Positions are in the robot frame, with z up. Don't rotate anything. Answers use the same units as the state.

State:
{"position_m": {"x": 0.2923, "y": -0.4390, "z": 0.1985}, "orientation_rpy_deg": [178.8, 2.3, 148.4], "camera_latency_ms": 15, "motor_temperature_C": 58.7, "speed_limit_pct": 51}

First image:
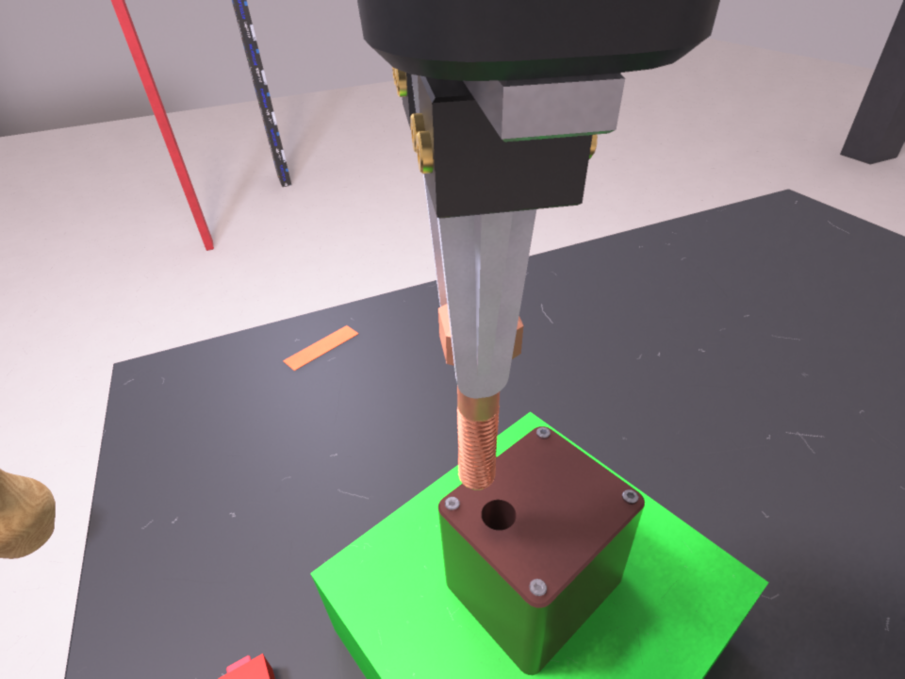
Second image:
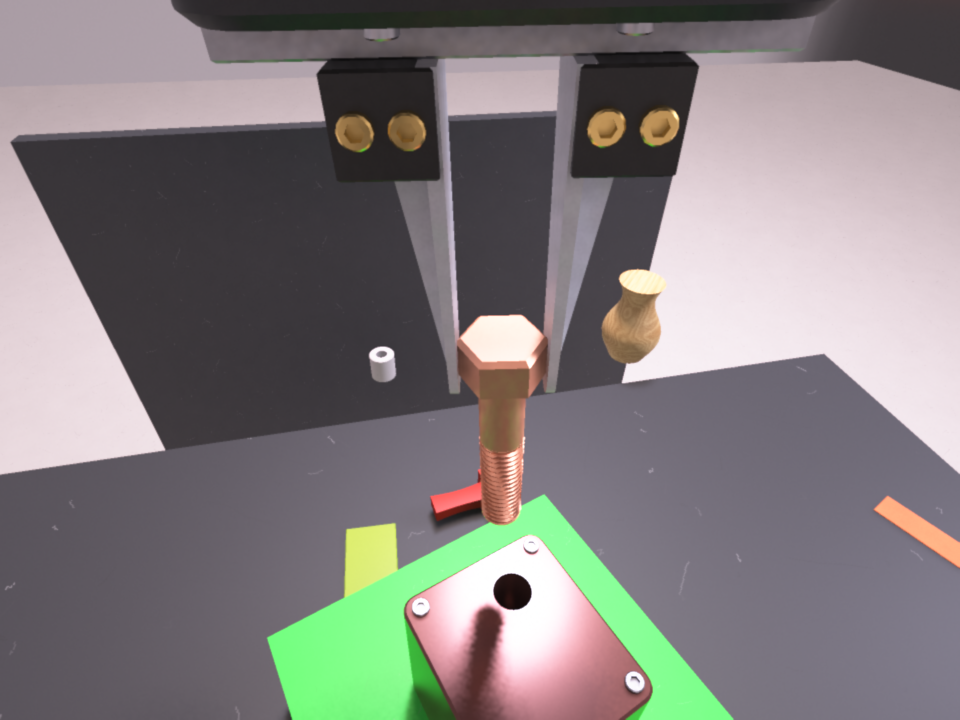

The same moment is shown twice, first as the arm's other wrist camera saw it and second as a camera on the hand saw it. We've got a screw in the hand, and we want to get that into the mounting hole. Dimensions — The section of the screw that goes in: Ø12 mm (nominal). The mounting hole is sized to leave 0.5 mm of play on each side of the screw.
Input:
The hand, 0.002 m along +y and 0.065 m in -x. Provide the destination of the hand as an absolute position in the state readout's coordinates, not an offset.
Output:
{"x": 0.2273, "y": -0.4370, "z": 0.1985}
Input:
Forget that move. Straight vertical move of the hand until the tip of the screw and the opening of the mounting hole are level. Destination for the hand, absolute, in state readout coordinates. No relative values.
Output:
{"x": 0.2923, "y": -0.4390, "z": 0.1663}
